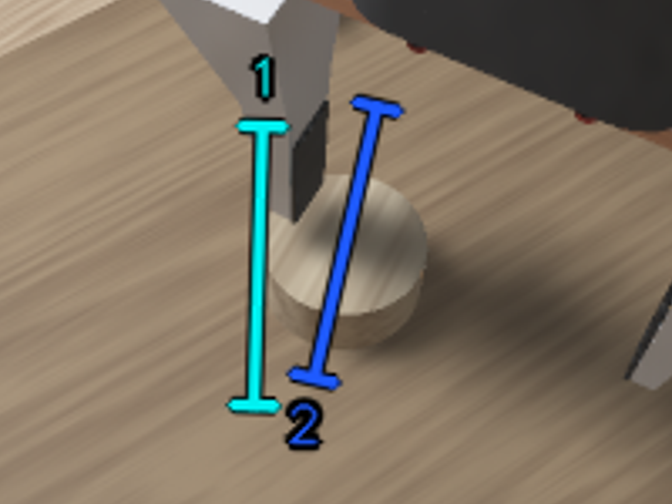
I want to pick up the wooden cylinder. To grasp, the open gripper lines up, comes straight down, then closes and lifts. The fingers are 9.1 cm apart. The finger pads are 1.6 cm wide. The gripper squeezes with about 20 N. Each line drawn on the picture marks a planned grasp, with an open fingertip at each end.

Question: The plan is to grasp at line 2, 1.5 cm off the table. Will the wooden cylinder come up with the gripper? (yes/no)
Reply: yes
